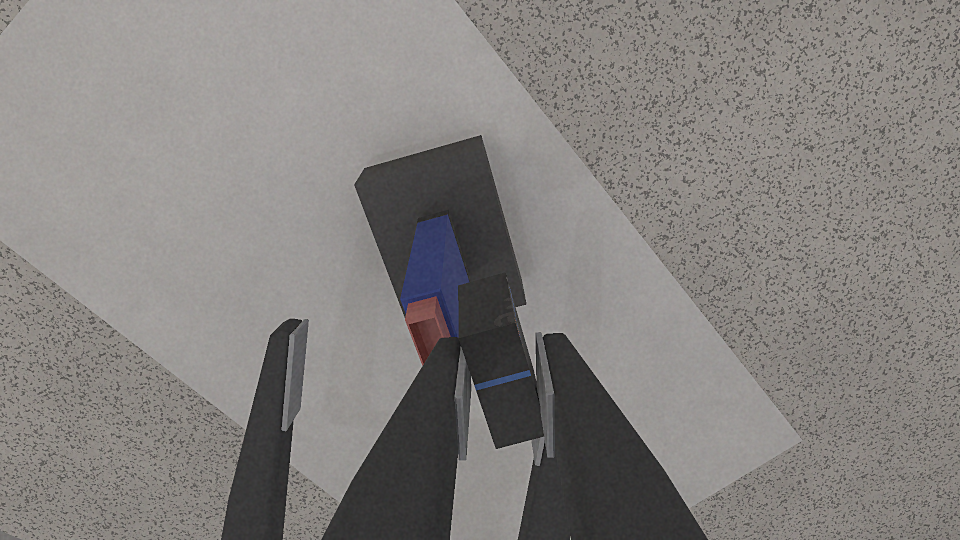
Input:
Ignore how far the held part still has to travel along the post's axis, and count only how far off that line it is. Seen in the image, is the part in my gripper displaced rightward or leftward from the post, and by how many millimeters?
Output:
Rightward, 18.7 mm
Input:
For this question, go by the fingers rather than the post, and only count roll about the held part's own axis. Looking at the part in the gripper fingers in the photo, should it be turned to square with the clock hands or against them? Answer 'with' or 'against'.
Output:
with
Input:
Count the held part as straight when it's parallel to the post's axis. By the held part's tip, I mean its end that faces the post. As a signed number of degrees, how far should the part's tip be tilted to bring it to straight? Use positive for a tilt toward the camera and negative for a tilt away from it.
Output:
+3°
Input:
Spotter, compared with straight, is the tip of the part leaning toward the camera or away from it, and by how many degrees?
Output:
Away from the camera, 3°
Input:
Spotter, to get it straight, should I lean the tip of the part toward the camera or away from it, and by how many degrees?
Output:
Toward the camera, 3°
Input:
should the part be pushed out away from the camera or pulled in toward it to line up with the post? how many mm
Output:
pushed out away from the camera, 11.3 mm
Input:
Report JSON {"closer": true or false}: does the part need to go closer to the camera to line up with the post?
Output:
{"closer": false}
